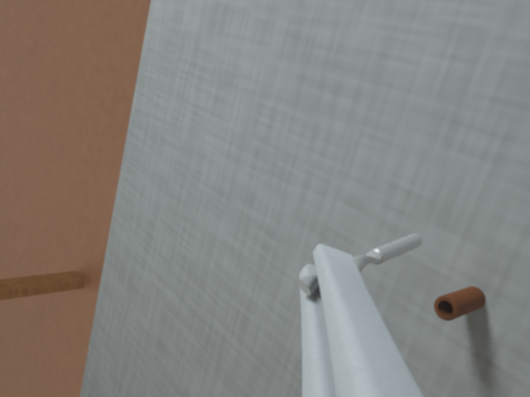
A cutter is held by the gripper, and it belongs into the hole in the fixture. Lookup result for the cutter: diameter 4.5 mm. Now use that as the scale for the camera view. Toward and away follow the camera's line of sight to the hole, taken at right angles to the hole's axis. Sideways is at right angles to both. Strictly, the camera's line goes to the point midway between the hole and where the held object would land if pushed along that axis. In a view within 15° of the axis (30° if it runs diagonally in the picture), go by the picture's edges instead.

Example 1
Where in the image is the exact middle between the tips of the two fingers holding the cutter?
[325, 263]

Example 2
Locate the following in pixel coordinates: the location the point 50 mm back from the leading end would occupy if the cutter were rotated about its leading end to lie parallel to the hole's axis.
[315, 254]

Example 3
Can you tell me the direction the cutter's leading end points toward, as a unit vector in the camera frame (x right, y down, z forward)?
[0.66, -0.10, 0.74]

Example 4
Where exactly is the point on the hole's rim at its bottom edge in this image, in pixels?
[447, 316]

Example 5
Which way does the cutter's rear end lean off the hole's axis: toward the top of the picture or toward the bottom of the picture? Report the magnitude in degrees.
Down, 7 deg

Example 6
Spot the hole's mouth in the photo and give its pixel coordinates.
[445, 308]

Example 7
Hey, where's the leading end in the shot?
[415, 240]

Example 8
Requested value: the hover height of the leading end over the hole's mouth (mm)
15.7 mm

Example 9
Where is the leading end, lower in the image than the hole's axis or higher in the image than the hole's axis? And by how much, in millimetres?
Higher, 23.8 mm

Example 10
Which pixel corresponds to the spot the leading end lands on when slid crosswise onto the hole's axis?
[422, 316]

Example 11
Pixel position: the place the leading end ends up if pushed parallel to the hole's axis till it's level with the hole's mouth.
[438, 236]

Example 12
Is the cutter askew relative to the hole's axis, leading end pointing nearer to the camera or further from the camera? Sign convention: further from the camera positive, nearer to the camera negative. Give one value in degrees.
3

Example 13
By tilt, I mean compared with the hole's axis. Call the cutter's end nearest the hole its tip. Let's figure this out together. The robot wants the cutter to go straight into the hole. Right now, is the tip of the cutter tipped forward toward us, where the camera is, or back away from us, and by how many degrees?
Back away from us, 3 degrees.
